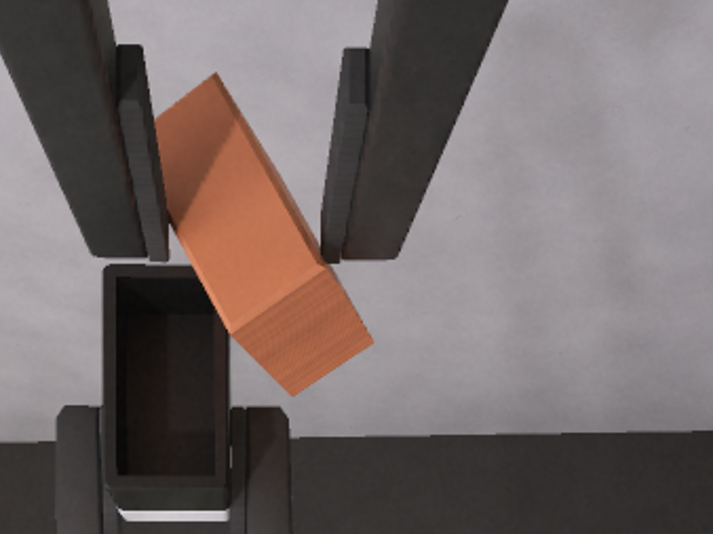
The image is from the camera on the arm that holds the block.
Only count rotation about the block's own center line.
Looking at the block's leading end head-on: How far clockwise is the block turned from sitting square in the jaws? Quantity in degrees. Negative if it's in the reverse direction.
29
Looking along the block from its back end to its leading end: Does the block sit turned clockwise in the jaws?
no
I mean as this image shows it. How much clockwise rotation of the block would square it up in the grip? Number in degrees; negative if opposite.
29
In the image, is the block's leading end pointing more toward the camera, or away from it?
away
